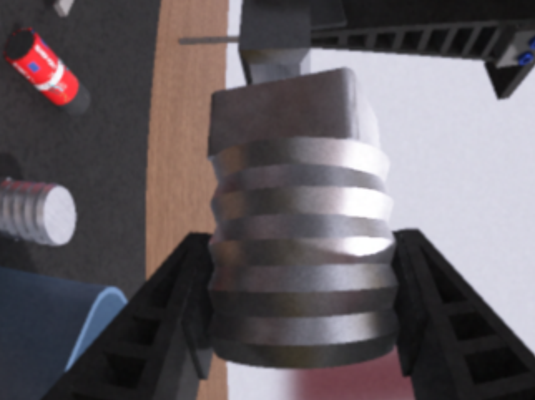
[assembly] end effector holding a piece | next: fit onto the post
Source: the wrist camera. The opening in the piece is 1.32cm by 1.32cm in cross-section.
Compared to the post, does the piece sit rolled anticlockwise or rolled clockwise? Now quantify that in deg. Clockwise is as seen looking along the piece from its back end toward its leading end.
Anticlockwise, 18.4 deg
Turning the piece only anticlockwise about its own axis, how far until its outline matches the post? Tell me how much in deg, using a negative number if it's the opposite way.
-18.4
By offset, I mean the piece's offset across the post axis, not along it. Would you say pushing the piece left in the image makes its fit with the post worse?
No
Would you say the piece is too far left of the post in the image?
No
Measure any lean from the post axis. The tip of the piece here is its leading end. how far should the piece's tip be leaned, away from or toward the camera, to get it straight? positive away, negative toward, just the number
+2.2°
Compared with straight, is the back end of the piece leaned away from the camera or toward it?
Away from the camera
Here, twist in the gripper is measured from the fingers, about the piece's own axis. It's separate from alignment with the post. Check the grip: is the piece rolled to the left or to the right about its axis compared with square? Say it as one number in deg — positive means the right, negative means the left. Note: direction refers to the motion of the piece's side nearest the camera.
-18.4
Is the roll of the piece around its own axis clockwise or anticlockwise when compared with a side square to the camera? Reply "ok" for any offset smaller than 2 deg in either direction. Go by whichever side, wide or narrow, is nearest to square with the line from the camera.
Anticlockwise
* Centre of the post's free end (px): (276,77)
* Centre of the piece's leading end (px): (300,108)
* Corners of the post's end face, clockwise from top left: (249,65), (300,64), (300,88), (254,89)
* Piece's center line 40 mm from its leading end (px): (305,343)
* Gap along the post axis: 6.5 mm
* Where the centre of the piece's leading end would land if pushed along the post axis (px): (299,77)
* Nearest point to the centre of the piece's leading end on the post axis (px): (275,108)
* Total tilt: 2.3 deg
